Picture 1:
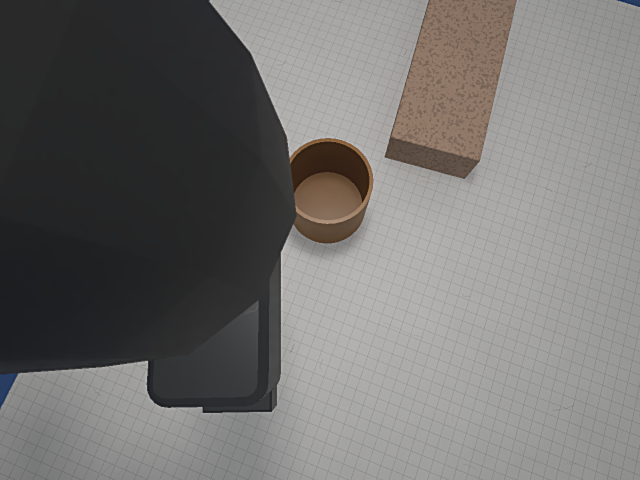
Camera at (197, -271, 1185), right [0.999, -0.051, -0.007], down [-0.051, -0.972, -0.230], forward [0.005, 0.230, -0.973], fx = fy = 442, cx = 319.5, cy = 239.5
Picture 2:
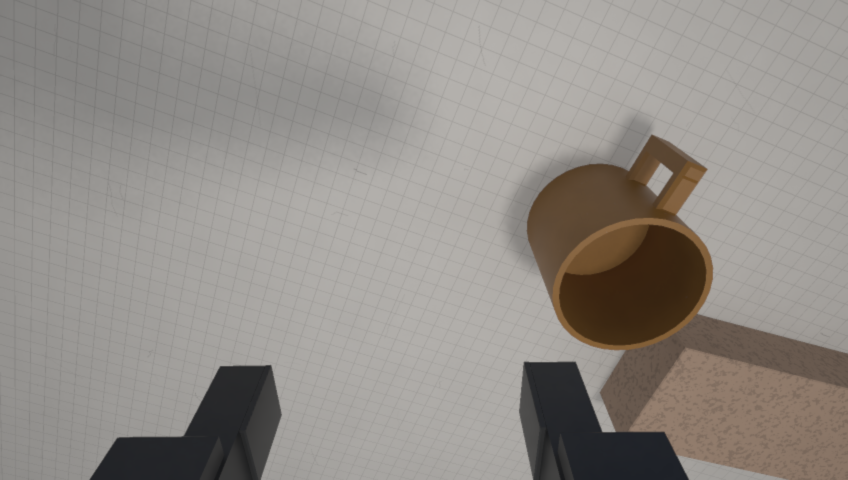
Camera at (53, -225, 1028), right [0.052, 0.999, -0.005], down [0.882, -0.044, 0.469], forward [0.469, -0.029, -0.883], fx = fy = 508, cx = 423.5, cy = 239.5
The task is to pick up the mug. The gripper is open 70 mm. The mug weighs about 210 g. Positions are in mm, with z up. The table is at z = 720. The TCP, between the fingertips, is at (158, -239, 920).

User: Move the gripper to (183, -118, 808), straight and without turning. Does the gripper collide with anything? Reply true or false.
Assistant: false
